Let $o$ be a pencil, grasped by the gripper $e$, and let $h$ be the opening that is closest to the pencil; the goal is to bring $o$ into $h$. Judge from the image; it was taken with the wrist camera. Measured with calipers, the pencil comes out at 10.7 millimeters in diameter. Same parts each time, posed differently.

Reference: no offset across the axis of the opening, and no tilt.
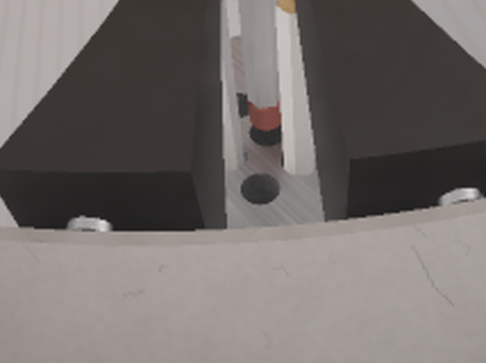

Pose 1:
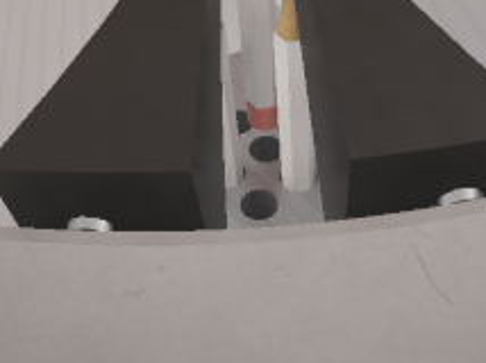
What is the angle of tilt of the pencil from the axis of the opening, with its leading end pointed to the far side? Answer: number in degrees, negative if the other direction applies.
0
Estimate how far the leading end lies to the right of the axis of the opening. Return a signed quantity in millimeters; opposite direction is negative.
+0.3
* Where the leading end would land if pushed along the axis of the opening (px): [267, 148]

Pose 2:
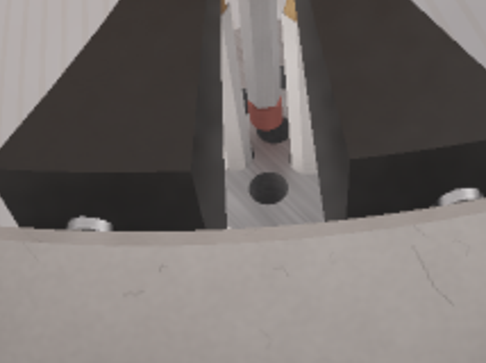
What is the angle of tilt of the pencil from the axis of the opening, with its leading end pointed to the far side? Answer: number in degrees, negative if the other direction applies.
-3
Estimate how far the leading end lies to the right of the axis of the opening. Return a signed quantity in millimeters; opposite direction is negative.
-2.4
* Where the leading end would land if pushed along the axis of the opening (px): [267, 128]

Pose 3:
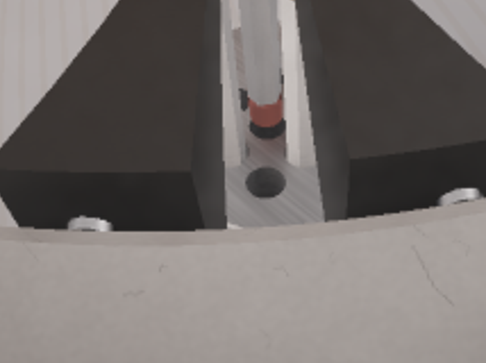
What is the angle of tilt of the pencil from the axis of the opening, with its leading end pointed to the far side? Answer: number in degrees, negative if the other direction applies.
+1
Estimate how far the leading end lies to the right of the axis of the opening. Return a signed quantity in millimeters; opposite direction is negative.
-0.1
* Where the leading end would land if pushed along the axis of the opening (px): [267, 122]

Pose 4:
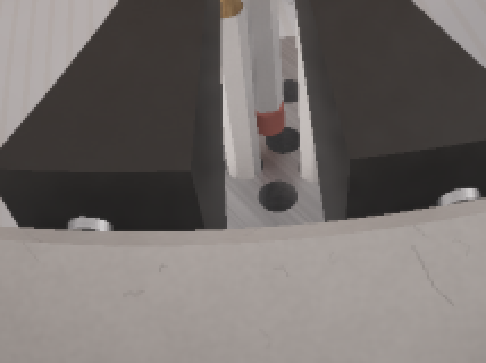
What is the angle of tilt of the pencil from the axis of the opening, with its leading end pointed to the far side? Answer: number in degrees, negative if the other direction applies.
-1
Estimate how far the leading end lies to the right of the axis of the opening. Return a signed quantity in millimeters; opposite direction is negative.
-4.5
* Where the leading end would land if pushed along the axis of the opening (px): [270, 143]

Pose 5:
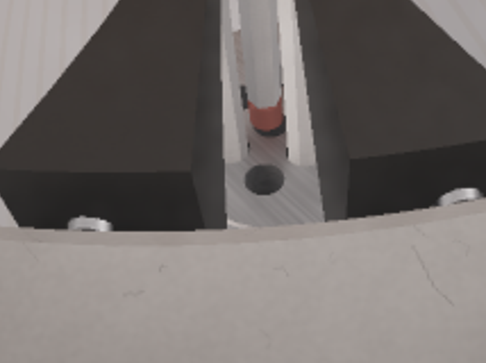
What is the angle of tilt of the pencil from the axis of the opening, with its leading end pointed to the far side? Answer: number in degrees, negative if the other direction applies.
+1
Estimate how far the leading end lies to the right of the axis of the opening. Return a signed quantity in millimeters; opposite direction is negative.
-1.5
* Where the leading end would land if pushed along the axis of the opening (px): [266, 123]

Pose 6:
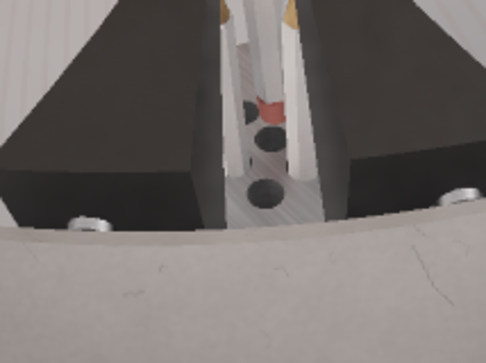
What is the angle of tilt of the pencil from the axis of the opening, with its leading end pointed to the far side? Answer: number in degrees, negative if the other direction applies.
+1
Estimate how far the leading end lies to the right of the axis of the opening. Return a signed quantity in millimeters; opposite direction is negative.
+1.8
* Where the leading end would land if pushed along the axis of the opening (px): [277, 140]
